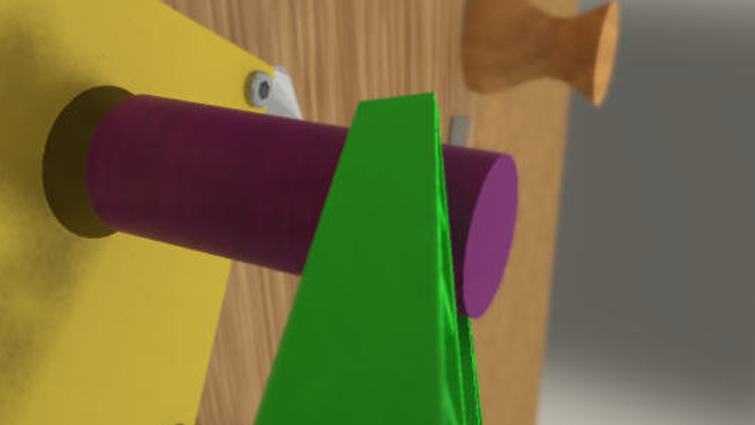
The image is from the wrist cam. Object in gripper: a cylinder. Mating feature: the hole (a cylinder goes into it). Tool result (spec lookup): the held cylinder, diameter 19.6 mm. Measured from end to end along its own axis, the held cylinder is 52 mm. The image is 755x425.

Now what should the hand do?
It's lined up and straight, so slide it straight in.
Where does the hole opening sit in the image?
(105, 163)
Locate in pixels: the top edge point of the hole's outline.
(121, 87)
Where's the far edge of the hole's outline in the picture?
(156, 173)
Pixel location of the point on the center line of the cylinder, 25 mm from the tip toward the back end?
(293, 196)
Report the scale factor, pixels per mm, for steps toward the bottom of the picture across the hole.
7.0
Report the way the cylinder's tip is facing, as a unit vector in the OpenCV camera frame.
[-0.92, -0.19, 0.34]
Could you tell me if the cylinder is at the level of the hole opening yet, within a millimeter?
no
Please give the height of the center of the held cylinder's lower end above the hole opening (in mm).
6.3
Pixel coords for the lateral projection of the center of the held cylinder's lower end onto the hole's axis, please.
(140, 170)
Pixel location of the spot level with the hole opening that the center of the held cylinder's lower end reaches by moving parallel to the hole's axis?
(105, 157)
